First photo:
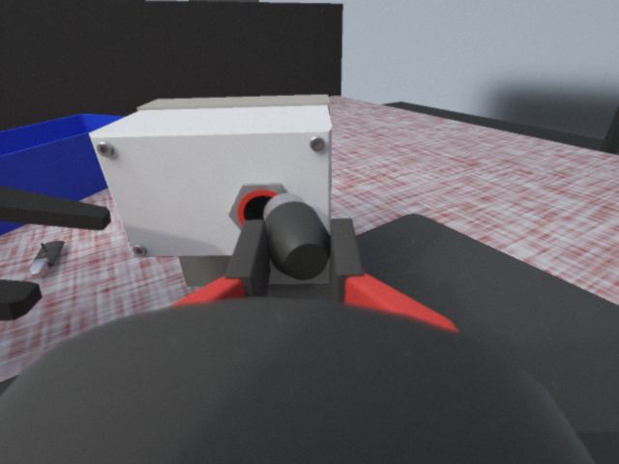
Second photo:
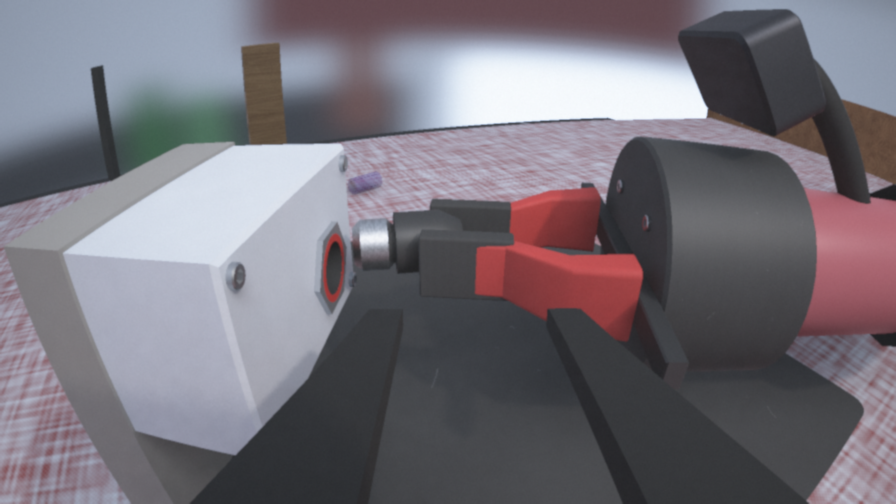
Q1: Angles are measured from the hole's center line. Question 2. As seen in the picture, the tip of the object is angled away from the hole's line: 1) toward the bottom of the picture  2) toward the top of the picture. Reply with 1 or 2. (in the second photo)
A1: 1
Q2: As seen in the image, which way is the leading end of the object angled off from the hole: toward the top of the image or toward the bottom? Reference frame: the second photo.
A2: bottom
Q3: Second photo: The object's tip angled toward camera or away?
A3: toward
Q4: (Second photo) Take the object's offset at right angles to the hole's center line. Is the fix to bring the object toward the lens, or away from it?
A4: Toward the lens, 6.0 mm.
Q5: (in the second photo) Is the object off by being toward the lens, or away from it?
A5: Away from the lens, 6.0 mm.
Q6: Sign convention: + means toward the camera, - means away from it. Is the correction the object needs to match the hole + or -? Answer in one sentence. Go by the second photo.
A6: The correction is +.
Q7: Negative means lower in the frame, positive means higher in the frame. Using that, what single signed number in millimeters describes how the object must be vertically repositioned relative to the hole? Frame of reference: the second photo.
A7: -7.5 mm
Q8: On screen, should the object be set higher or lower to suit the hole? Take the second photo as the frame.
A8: lower
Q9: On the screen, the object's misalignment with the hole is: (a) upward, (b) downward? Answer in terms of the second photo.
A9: (a) upward
